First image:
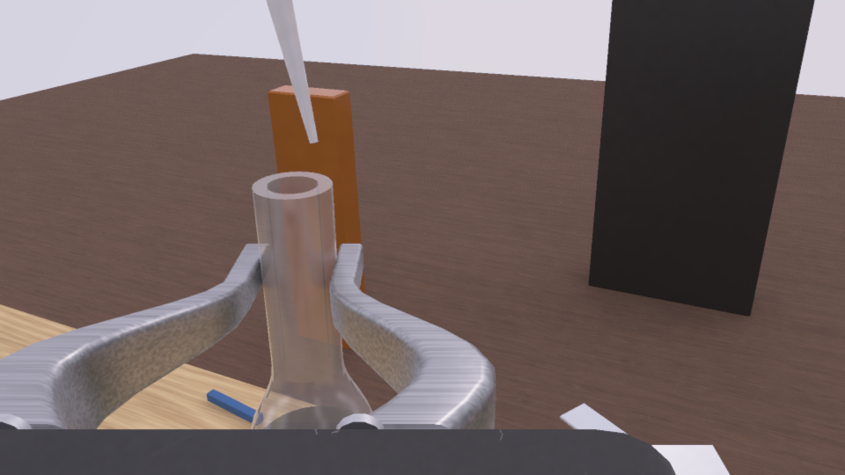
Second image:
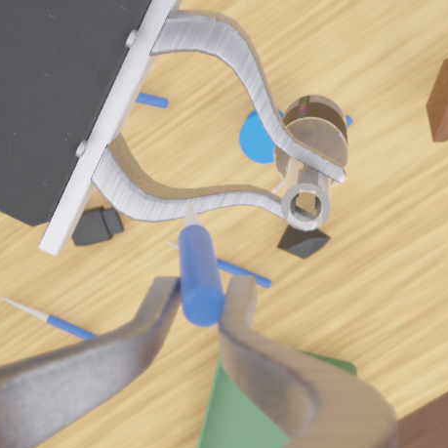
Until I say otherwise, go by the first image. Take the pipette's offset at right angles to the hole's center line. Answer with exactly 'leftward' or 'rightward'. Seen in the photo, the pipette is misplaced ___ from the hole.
rightward
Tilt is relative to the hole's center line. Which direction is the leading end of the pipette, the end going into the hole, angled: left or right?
right
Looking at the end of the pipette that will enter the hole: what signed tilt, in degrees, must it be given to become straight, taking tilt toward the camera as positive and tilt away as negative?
-10°
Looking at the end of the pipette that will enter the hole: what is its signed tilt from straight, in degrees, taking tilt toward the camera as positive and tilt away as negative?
10°
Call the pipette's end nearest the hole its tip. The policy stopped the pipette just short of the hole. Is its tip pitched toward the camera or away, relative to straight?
Its tip is pitched toward the camera.
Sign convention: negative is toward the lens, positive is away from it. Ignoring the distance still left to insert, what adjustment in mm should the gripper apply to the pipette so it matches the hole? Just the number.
30.1
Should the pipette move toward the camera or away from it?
away
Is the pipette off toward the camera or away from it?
toward
